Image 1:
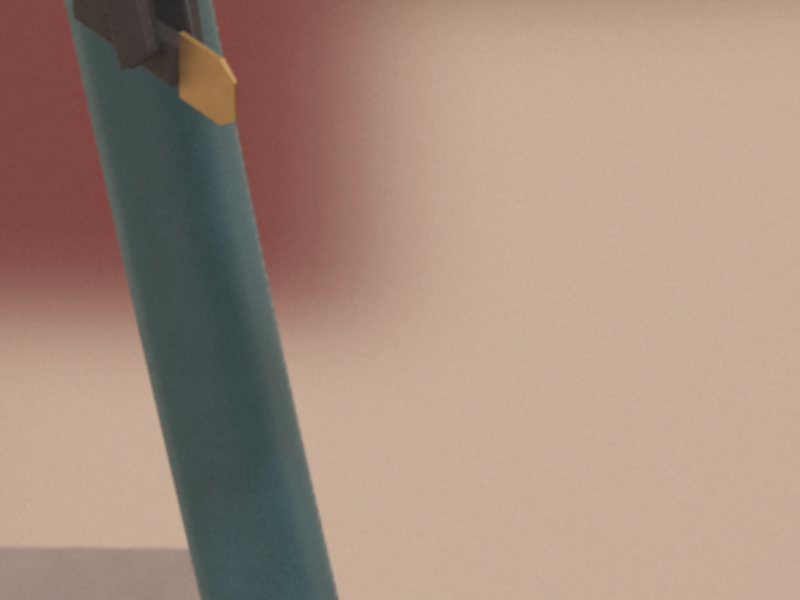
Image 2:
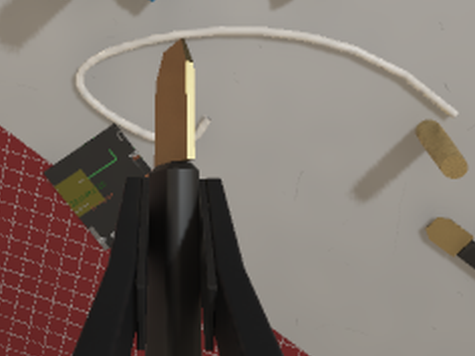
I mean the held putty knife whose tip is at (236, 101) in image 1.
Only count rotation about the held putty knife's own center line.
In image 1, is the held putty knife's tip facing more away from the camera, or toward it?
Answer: toward
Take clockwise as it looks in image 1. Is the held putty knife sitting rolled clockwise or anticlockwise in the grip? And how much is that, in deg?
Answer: 19 degrees anticlockwise
